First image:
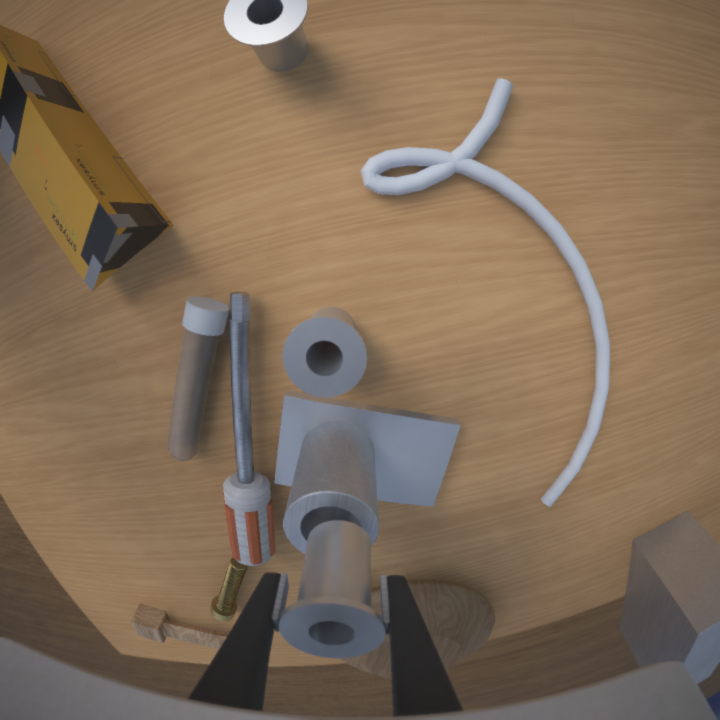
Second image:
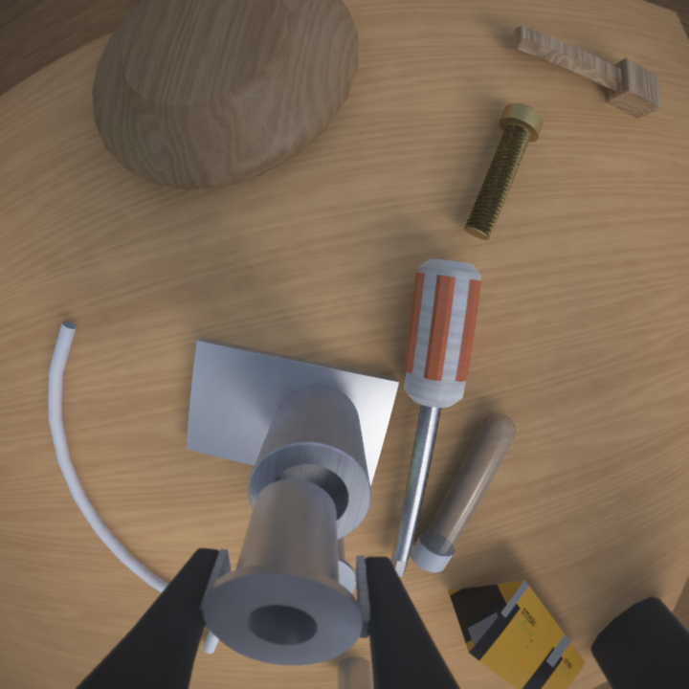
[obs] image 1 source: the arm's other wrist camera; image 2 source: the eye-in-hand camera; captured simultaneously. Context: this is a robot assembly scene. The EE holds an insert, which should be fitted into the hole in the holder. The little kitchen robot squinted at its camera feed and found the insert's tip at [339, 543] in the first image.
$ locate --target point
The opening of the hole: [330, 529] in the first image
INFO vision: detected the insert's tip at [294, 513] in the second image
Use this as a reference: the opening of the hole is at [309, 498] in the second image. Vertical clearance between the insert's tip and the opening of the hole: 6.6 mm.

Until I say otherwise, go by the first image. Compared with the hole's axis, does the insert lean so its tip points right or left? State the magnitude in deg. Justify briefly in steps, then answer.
Tip at [339, 543]
30 mm back along its center line: [332, 622]
If it were straight, that would be at [334, 622]
The difference has a component of 2.0 px left
At about 4.02 px/mm, that's 2.0 / 4.02 = 0.5 mm
Its rear end leans asin(0.5 / 30) = 1° that way, so its tip points right
So: right, 1°
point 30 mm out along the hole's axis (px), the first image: [324, 602]
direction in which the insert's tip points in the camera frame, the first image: [0.02, -0.32, 0.95]
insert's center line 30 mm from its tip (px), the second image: [283, 610]
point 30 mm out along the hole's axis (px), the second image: [300, 584]
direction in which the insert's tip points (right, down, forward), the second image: [-0.04, -0.19, 0.98]
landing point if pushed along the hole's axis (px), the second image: [297, 498]
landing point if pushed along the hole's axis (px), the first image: [340, 529]
